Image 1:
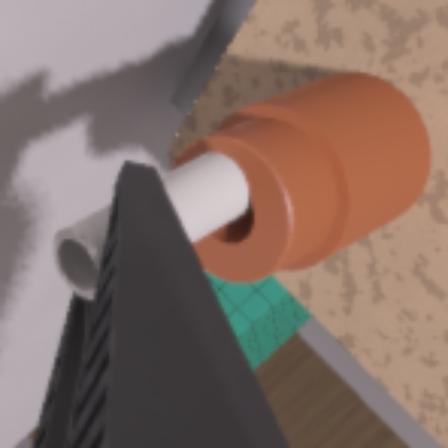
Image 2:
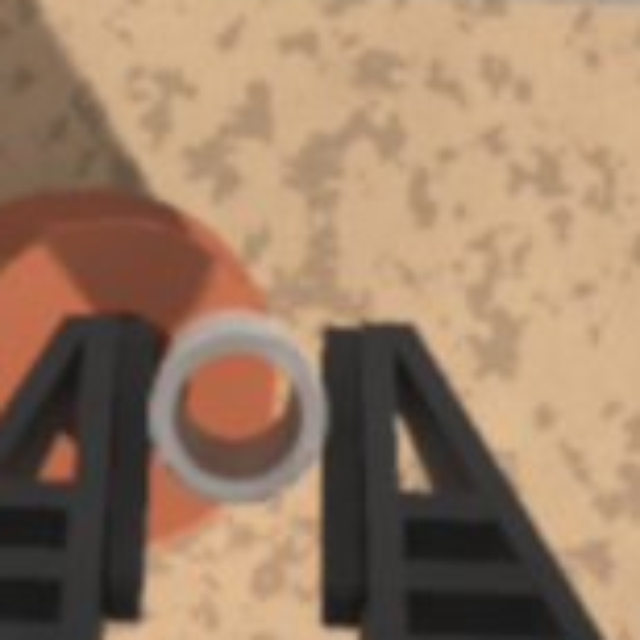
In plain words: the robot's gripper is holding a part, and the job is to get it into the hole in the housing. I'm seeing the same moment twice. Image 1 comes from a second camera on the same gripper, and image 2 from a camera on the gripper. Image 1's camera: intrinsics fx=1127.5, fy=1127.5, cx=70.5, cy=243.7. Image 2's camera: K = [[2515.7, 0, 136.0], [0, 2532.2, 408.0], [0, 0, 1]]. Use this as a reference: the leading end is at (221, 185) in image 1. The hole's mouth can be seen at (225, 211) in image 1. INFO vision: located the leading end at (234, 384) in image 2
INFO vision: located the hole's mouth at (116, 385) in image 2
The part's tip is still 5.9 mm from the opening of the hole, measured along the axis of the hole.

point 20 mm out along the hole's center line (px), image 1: (137, 252)
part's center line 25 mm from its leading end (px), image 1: (90, 258)
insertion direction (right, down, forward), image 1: [0.68, -0.30, 0.67]
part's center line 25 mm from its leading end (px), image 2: (237, 413)
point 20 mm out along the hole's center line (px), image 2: (155, 408)
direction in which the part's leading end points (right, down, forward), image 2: [0.03, -0.07, 1.00]
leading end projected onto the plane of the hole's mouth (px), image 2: (220, 378)
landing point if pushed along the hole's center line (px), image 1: (245, 174)
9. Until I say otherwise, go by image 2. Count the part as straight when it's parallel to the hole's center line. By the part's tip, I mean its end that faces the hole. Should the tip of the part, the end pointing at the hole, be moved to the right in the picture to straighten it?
No
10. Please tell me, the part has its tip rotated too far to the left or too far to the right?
Too far to the right.
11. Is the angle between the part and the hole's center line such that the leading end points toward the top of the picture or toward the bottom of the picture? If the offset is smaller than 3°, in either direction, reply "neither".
neither
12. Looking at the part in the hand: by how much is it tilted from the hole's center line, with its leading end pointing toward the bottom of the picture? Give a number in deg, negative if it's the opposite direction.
0
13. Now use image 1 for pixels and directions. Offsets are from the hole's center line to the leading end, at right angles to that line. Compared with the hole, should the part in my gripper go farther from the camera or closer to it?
It should go farther from the camera.
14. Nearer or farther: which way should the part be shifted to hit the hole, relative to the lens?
Farther
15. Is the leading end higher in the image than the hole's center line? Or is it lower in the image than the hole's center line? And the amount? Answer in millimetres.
higher, 3.6 mm
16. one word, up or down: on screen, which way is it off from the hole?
up
